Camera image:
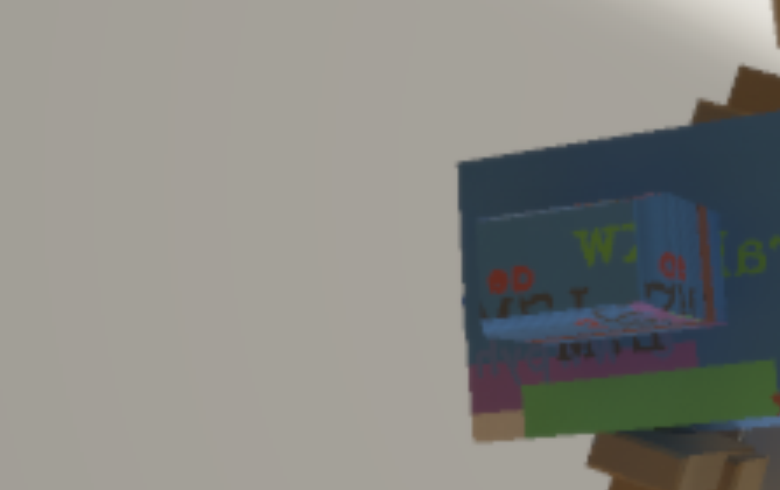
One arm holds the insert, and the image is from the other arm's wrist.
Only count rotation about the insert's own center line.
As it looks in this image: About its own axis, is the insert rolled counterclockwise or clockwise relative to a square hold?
counterclockwise

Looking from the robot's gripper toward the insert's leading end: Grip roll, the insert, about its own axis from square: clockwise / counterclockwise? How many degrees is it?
clockwise, 23°

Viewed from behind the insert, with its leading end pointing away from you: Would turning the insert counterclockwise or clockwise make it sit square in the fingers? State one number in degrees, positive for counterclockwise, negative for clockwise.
23

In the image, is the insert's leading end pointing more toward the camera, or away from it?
toward
